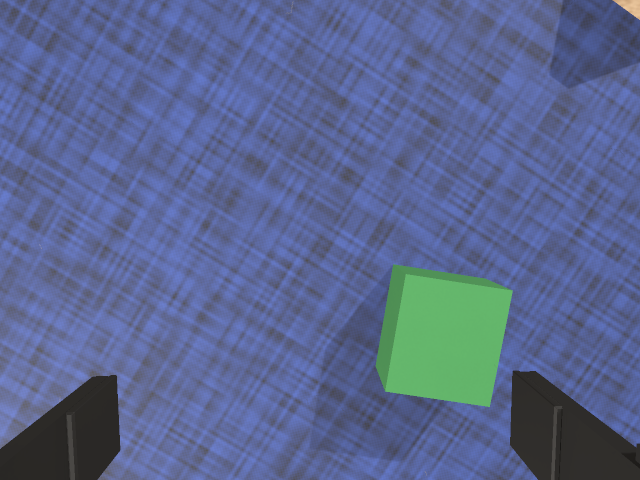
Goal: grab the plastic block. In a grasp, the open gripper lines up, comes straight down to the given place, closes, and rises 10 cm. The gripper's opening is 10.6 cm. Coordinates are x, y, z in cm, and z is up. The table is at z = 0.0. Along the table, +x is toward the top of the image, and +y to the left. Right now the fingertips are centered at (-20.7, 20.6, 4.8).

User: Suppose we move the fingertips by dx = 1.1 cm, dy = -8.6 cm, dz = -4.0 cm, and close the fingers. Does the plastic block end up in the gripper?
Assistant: No
